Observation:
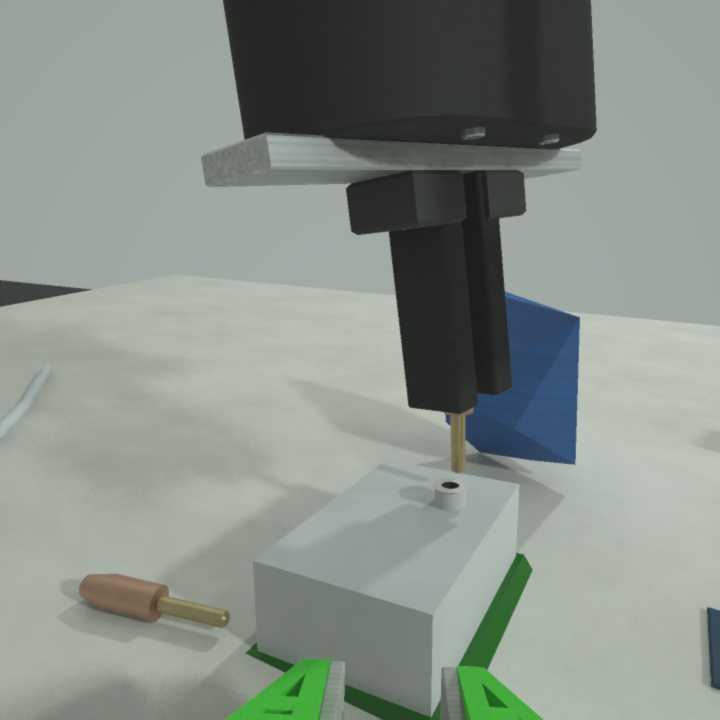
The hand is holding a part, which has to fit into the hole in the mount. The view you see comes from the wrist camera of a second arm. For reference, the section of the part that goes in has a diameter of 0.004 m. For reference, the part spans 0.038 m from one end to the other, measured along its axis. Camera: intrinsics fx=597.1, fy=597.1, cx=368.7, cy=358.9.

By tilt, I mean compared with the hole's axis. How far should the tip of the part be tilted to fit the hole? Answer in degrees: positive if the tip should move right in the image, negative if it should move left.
-2°

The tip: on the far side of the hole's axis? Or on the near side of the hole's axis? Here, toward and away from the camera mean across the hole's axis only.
far side

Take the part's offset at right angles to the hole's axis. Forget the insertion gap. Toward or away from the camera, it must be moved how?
Toward the camera

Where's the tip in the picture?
(458, 471)

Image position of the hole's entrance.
(450, 485)

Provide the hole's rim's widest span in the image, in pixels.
18 px

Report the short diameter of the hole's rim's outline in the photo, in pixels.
7 px

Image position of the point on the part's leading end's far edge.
(458, 469)

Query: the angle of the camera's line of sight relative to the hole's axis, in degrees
66°

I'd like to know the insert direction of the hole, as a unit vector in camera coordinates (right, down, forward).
[0.01, 0.98, 0.20]

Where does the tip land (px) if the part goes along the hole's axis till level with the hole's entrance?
(458, 472)

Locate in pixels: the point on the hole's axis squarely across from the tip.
(450, 484)

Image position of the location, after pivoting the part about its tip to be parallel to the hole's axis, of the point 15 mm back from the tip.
(459, 420)

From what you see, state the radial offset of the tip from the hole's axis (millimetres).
9.5 mm
